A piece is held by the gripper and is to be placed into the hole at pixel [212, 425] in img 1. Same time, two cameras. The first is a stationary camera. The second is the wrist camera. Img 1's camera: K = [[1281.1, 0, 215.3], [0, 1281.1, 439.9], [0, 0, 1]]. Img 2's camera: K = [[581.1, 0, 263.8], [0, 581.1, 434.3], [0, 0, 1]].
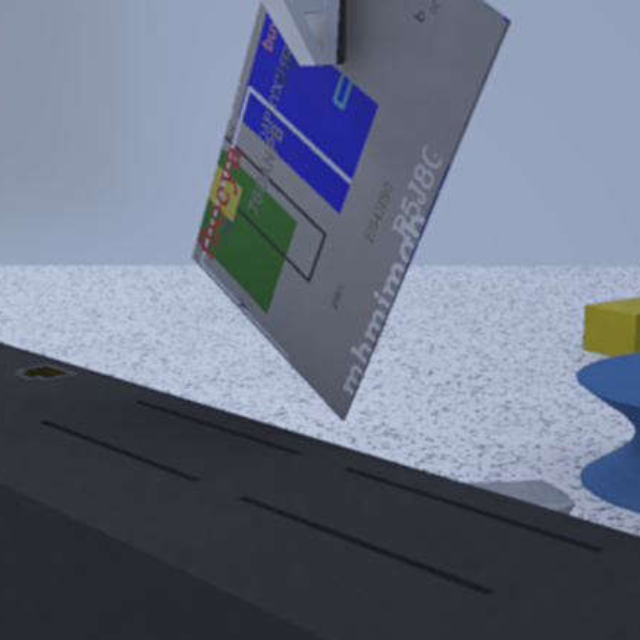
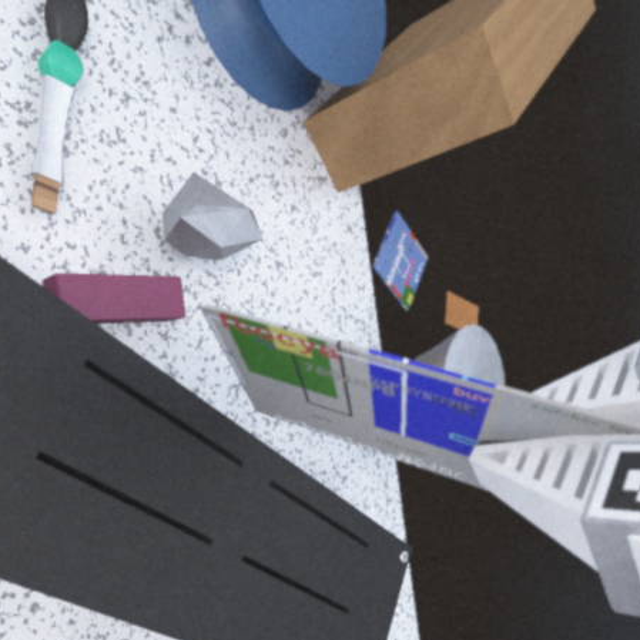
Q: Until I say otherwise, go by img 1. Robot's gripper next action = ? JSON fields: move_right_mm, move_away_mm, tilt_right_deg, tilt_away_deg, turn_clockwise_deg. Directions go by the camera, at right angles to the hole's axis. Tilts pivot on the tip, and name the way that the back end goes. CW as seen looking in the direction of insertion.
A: {"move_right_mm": -11.2, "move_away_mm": -9.3, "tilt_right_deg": -15, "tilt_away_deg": 28, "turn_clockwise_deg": 0}
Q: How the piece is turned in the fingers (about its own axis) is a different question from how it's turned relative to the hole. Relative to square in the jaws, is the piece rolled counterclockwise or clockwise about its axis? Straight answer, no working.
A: Counterclockwise
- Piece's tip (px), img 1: [264, 335]
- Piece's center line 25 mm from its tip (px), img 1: [296, 239]
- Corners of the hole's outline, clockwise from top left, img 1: [134, 402], [142, 400], [303, 452], [295, 454]
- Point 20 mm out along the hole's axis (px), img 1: [209, 329]
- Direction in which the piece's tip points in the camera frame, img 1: [-0.22, 0.70, 0.68]
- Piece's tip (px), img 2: [232, 365]
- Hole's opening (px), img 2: [172, 419]
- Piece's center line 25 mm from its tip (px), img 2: [325, 394]
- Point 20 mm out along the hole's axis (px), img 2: [220, 417]
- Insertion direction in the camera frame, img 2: [-0.68, 0.00, 0.73]
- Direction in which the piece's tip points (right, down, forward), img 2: [-0.89, -0.31, 0.33]
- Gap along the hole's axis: 16.5 mm
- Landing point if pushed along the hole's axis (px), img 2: [192, 371]
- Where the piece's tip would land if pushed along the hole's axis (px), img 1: [266, 412]
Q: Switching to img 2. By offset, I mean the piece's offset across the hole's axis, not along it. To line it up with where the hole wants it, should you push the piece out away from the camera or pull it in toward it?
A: Pull in
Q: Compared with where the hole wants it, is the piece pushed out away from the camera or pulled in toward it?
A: Pushed out
